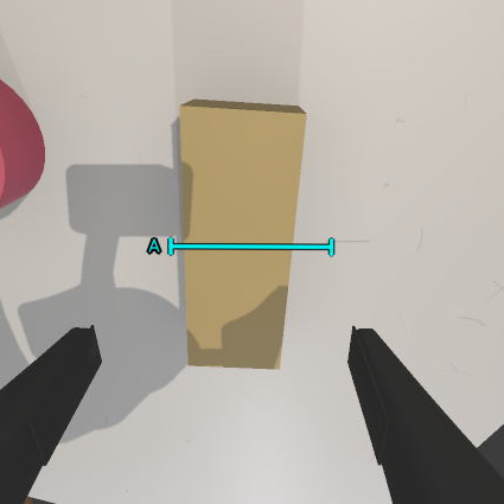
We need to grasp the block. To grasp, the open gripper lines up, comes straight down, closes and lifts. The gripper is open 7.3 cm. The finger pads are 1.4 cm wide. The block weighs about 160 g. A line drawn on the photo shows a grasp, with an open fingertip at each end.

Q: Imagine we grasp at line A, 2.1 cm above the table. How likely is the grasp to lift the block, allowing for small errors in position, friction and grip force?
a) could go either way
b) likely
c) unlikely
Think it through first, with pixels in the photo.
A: Open fingertips: (170, 246) and (331, 247)
Way in: clear.
The fingers overlap it by 1.1 cm from their tips.
Width at the pads: 4.5 cm
Once gripped, the pads press on it head-on.
Weight: about 160 g
Center of mass: (239, 243), 0.2 cm horizontally from the middle of where it's gripped
The pads can hold that.
Answer: b
